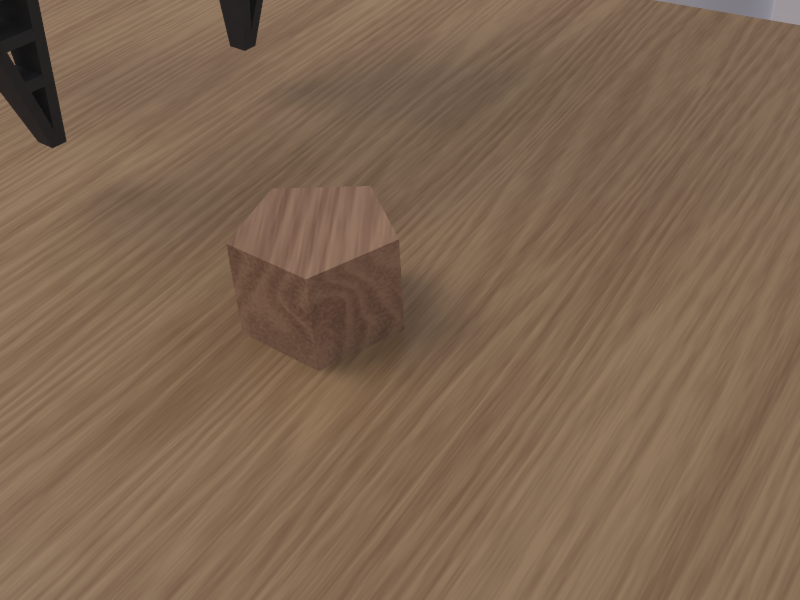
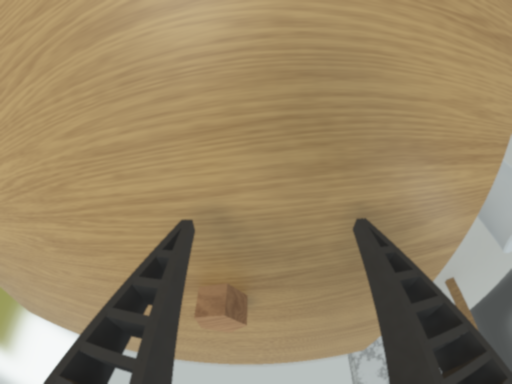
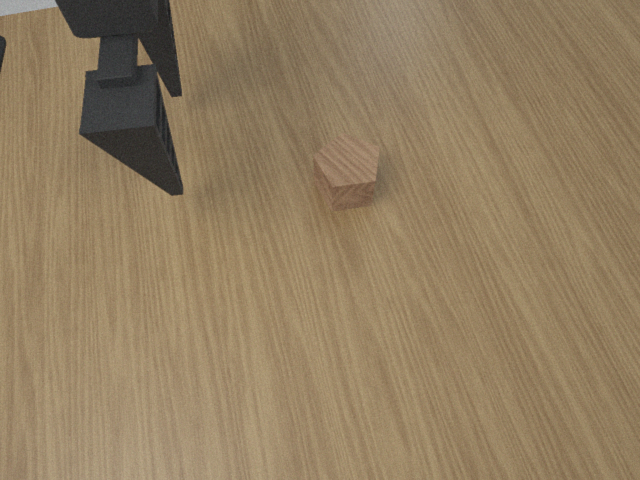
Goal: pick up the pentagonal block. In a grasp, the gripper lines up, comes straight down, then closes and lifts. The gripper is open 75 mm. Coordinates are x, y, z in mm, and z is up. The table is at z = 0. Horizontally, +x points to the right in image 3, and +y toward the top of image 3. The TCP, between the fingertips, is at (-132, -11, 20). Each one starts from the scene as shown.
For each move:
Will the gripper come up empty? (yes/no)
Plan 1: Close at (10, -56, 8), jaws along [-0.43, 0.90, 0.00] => yes
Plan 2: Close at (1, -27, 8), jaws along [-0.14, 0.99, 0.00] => yes
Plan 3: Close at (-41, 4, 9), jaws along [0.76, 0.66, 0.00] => yes
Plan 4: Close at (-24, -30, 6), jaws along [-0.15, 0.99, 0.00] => no
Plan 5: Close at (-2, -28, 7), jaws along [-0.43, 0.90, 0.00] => yes
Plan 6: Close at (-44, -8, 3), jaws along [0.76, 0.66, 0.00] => yes
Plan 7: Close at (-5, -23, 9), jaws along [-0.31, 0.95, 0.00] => yes
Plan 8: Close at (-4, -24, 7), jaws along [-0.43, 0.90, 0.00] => yes
